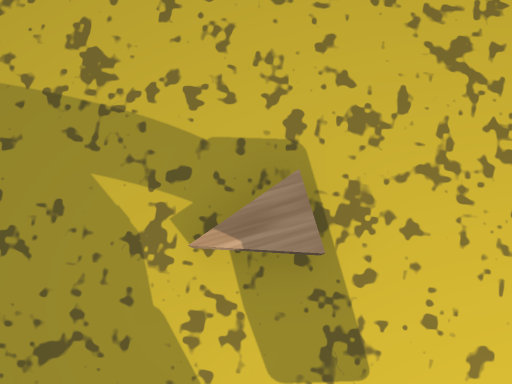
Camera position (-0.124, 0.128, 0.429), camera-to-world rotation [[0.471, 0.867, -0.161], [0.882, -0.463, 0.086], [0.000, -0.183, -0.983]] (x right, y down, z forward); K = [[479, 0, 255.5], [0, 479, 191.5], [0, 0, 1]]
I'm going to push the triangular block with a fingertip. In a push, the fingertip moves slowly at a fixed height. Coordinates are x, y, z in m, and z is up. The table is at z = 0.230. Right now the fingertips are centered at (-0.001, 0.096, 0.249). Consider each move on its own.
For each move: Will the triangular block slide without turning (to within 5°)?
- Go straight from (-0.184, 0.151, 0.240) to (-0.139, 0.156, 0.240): No
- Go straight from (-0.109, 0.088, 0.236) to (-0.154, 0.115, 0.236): No
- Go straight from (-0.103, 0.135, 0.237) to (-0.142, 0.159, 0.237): No
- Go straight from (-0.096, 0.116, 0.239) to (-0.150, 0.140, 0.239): No
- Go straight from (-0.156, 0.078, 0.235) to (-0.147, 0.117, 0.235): Yes
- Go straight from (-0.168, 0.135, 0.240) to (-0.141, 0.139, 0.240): No
